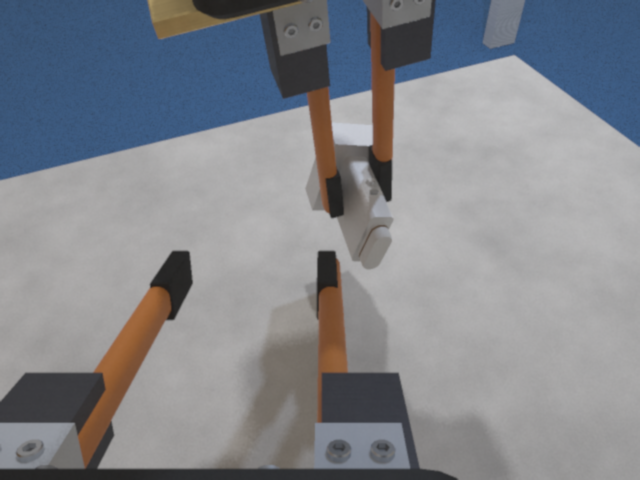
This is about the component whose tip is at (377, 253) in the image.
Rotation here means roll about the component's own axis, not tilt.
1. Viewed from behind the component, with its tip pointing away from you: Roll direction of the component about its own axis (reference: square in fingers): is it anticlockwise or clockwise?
anticlockwise
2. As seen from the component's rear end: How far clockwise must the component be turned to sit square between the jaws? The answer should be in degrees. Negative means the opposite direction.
21.1
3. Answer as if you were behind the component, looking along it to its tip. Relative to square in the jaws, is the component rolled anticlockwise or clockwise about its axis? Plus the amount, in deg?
anticlockwise, 21.1°
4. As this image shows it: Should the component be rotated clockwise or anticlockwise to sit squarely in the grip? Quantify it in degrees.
anticlockwise, 21.1°
